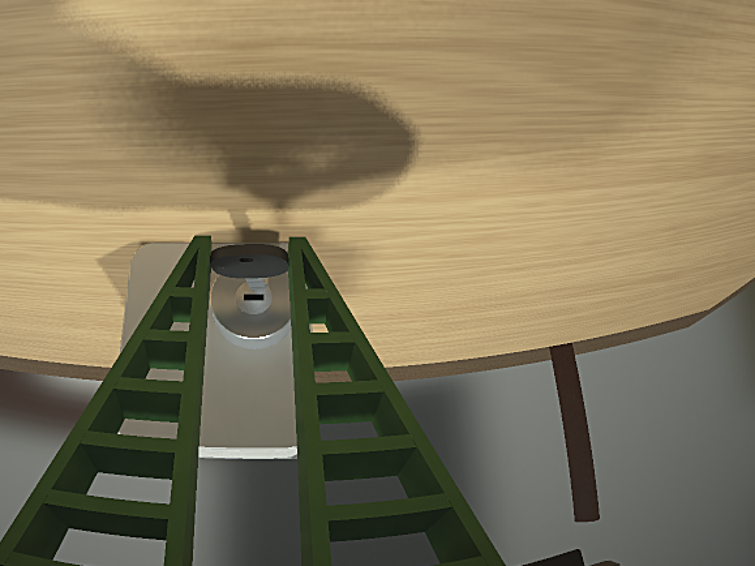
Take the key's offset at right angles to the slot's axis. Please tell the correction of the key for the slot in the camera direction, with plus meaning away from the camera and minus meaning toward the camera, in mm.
-2.9 mm
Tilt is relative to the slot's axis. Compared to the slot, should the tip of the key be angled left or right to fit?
Left.
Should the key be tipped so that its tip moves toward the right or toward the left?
Its tip should move toward the left.
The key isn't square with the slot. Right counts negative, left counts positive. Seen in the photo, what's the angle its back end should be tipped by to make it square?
-6°
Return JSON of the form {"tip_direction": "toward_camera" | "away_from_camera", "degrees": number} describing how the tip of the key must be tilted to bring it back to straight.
{"tip_direction": "toward_camera", "degrees": 6}
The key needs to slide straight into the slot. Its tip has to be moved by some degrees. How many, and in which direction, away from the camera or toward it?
6 degrees, toward the camera.
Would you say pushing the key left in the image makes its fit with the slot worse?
No
